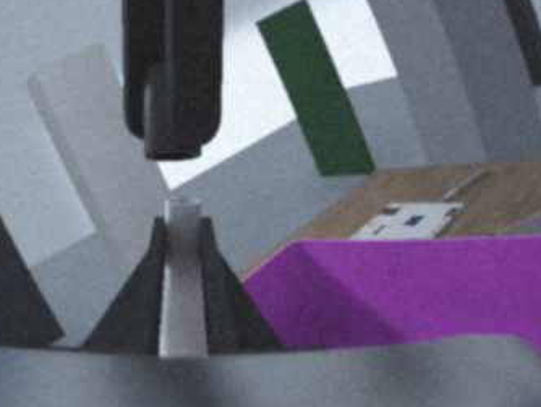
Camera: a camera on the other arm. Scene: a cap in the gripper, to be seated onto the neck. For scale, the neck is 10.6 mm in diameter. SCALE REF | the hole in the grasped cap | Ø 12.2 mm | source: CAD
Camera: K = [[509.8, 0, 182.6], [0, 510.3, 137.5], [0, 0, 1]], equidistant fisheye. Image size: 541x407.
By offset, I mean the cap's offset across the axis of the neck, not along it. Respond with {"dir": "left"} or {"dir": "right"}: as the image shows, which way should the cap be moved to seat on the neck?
{"dir": "right"}
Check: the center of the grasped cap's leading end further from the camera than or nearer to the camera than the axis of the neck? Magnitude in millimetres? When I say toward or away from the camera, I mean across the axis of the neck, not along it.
Can't tell exactly from this view: somewhere between 8.0 mm nearer and 3.0 mm further. I'd look again from closer, or from another side.
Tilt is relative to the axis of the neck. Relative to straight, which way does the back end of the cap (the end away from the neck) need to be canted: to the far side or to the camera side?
Camera side
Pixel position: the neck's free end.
(183, 200)
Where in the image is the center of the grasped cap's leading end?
(173, 156)
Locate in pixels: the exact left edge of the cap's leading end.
(144, 157)
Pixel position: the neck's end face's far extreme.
(182, 197)
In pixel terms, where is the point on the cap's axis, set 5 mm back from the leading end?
(172, 140)
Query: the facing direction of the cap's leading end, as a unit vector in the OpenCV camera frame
[0.03, 0.97, -0.24]
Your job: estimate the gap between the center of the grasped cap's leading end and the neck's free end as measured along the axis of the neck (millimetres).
13.6 mm
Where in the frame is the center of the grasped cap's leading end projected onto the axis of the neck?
(183, 155)
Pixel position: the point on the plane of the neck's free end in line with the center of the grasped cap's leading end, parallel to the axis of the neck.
(173, 202)
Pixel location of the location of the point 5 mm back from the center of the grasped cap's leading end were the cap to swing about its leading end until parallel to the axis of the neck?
(173, 139)
